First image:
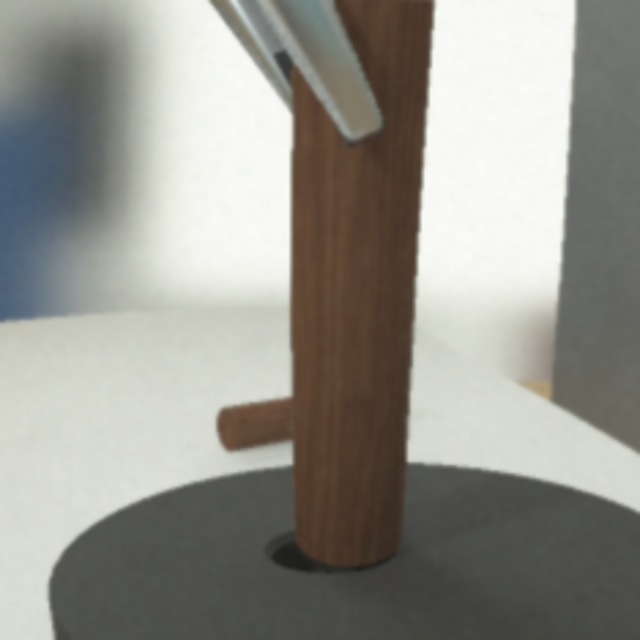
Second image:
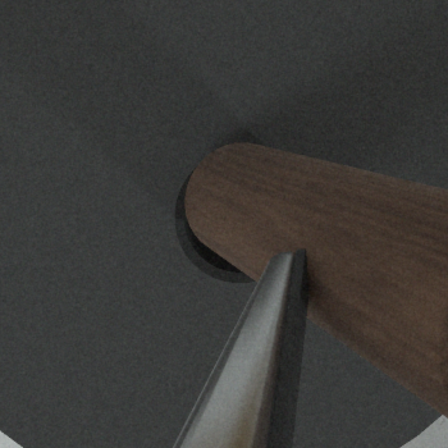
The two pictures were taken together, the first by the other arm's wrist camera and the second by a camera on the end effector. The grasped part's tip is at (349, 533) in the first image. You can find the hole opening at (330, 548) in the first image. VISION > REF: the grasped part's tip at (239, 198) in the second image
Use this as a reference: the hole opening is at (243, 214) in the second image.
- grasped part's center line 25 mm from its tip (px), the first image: (350, 442)
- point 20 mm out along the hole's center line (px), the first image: (330, 468)
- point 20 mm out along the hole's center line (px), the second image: (245, 230)
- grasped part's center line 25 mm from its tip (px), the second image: (272, 212)
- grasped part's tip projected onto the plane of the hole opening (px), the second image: (239, 195)
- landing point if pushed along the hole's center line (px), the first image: (349, 547)
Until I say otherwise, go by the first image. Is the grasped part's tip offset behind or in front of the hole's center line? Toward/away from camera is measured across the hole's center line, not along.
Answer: behind
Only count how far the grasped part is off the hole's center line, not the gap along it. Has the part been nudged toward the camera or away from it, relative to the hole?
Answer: Away from it
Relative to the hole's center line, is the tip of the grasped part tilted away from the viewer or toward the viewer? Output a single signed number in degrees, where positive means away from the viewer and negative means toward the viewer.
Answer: +15
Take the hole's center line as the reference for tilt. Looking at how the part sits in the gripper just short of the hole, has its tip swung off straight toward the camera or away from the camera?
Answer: Its tip has swung 15° away from the camera.
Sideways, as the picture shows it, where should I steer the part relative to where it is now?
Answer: Further left
